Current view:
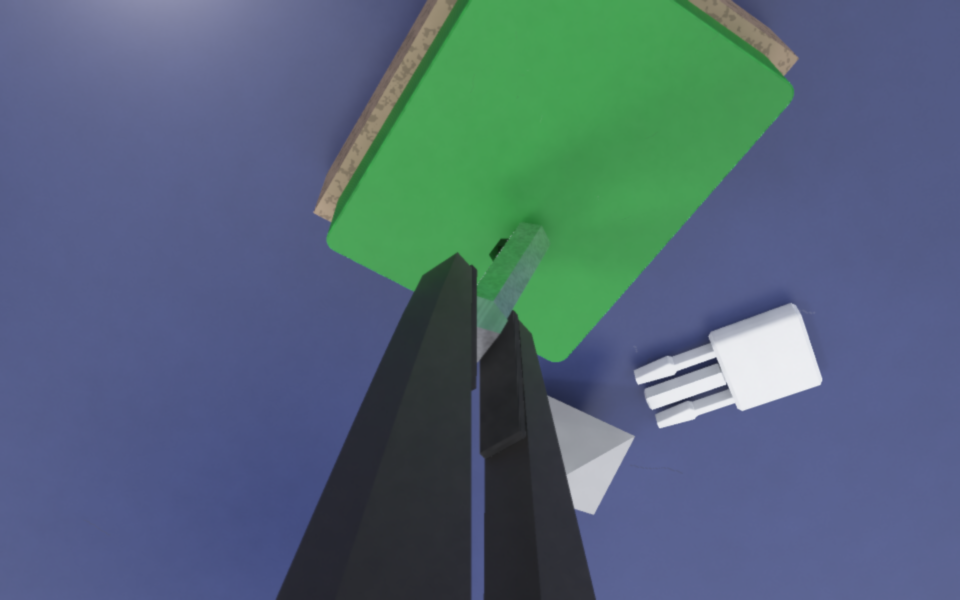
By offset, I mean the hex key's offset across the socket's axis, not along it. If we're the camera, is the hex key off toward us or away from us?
toward us
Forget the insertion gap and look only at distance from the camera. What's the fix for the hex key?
Move it away from the camera.
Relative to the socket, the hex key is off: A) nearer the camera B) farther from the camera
A
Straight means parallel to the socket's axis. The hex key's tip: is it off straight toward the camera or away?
Away, by 6°.
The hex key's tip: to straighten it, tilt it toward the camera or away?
Toward, by 6°.
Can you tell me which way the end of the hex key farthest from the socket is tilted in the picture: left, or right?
Left
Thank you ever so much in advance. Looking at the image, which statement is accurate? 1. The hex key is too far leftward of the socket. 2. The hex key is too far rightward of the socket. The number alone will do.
2
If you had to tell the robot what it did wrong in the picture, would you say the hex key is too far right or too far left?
I'd say it's too far right.
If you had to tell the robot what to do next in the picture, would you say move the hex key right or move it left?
I'd say move it left.
